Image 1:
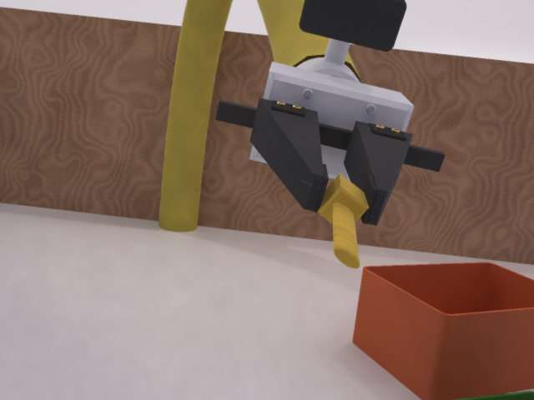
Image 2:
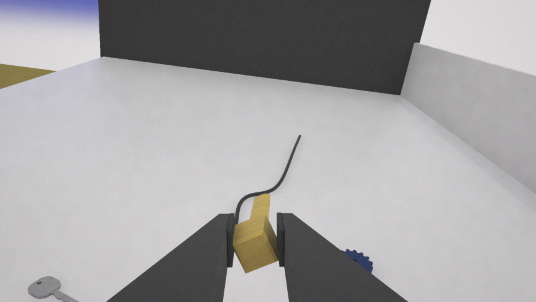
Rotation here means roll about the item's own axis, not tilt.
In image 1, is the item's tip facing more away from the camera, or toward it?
toward
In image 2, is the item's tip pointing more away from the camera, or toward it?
away
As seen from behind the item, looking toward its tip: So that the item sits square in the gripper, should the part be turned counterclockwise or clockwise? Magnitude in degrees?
24.1° clockwise
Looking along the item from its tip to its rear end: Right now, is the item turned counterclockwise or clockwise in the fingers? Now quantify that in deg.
24.1° clockwise
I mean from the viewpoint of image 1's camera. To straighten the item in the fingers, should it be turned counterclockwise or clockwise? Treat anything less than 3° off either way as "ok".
counterclockwise
